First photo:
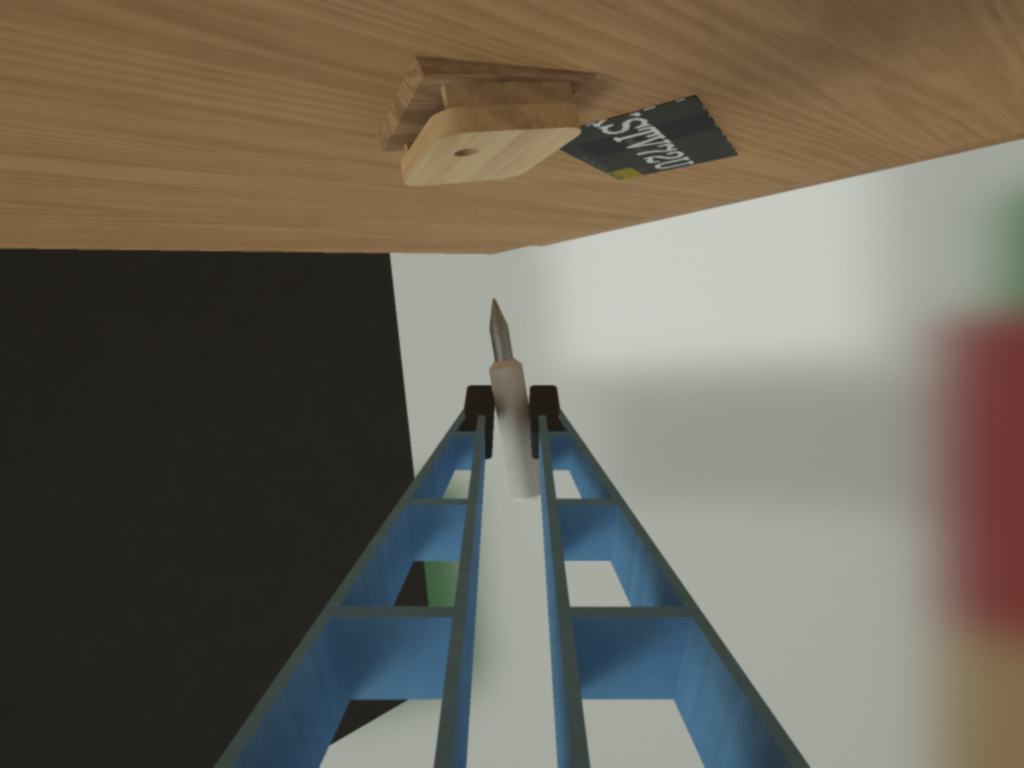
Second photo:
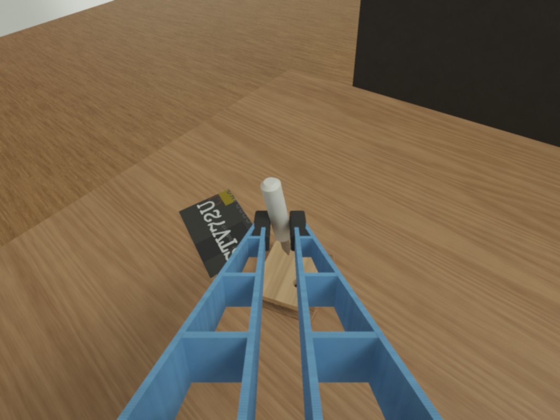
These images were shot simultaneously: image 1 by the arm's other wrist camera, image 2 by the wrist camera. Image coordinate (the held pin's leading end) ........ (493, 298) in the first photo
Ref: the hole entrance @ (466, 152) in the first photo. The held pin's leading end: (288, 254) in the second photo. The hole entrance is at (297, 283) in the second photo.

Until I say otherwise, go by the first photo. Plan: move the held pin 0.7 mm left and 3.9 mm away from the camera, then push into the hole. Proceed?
Yes. It's already straight, so go ahead.
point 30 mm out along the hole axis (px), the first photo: (484, 259)
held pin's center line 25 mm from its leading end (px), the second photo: (281, 229)
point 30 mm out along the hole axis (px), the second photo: (292, 260)
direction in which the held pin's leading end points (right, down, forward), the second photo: [0.17, 0.67, 0.72]
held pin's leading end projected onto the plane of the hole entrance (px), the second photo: (296, 288)
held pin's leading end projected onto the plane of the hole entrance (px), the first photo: (468, 148)
